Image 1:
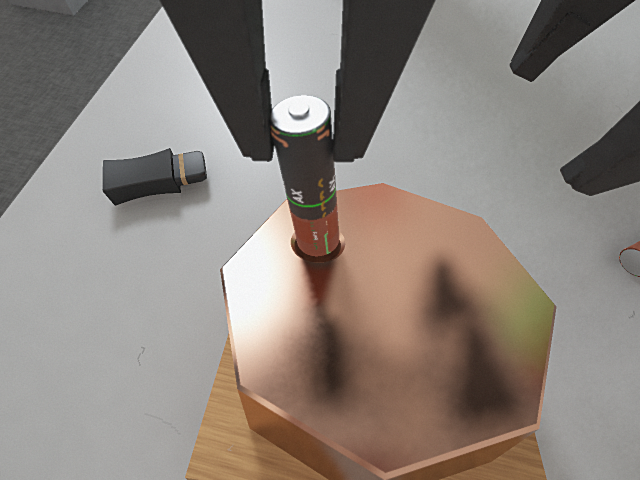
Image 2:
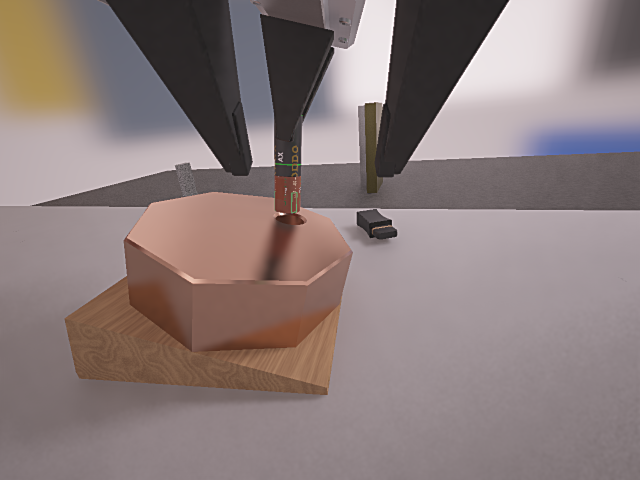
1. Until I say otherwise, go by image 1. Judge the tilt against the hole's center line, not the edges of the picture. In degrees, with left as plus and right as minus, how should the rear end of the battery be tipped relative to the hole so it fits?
-7°
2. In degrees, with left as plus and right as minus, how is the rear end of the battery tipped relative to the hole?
+7°
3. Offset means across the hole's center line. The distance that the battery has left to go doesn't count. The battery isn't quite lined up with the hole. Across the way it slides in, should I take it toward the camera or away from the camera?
away
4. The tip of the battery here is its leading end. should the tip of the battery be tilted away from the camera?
no
